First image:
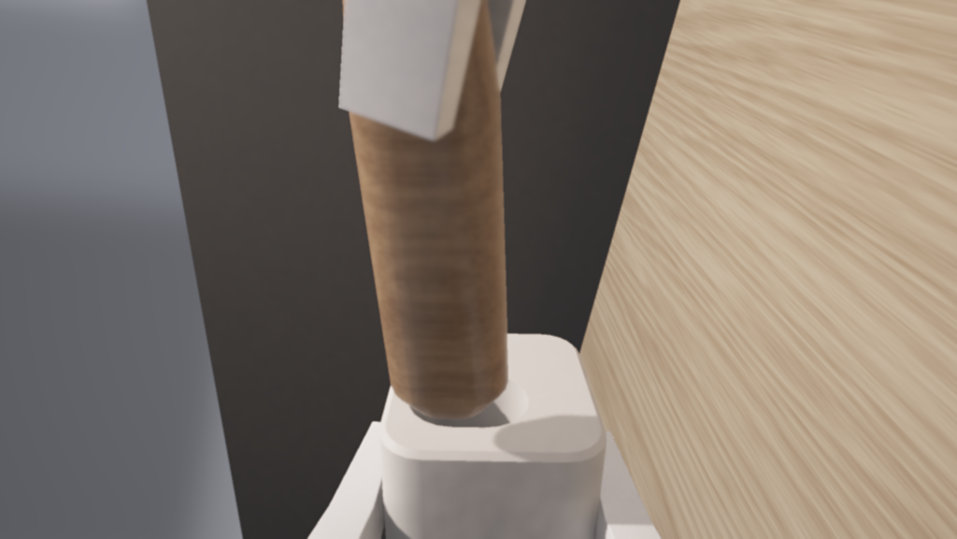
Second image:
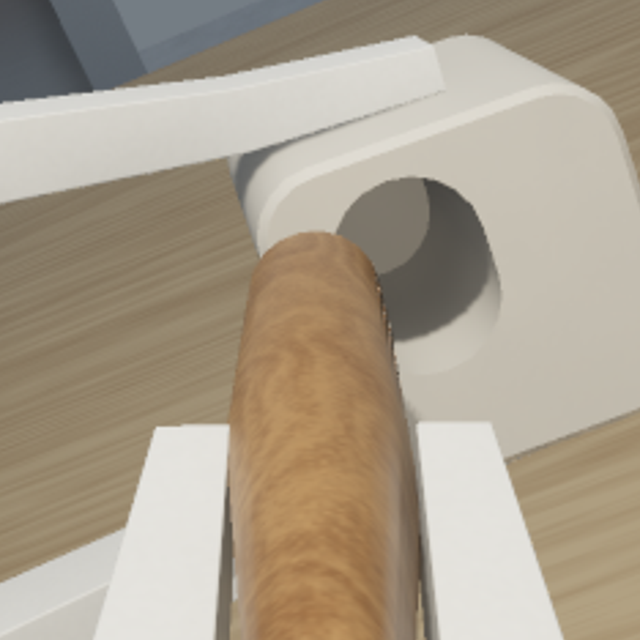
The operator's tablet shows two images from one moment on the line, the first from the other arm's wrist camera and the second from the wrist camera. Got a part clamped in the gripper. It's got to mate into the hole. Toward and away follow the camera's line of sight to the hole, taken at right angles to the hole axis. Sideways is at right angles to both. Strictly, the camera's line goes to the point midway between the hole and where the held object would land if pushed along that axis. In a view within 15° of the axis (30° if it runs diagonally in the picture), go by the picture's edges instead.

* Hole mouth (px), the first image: (468, 398)
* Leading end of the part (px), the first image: (451, 401)
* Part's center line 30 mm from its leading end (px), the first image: (433, 198)
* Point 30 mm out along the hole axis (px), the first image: (470, 217)
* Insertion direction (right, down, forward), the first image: [-0.01, 0.93, 0.36]
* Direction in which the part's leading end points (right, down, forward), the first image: [0.06, 0.89, 0.46]
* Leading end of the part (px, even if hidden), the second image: (320, 309)
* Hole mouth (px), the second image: (417, 276)
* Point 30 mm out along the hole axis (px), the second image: (491, 381)
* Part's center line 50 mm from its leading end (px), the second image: (324, 533)
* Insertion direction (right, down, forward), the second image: [-0.10, -0.08, 0.99]
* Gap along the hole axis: 6.2 mm
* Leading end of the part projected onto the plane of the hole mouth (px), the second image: (312, 290)
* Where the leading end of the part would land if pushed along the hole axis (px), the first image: (451, 437)
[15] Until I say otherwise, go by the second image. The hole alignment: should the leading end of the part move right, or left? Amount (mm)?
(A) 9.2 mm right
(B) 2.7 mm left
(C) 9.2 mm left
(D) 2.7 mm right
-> A
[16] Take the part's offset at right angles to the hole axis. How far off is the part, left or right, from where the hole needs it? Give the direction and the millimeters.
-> 9.2 mm left
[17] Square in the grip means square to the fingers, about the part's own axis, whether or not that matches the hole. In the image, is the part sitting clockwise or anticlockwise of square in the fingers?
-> anticlockwise
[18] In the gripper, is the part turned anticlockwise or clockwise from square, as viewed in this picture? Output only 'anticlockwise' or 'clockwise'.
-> anticlockwise
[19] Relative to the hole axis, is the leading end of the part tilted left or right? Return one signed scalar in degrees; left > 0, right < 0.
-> -5.5
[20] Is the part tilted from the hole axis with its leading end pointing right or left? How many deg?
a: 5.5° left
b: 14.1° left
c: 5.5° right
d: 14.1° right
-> c
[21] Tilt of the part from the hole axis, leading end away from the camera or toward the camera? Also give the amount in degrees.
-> Away, 4.7°
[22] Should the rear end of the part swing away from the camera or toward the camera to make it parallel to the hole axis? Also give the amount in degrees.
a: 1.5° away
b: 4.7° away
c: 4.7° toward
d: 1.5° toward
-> b
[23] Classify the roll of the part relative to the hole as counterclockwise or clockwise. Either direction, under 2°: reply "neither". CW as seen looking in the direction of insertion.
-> Clockwise
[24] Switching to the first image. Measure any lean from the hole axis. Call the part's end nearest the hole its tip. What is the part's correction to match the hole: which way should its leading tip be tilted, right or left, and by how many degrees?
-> Left, 3.8 degrees
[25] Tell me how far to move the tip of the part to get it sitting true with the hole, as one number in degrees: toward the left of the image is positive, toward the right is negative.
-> 3.8°
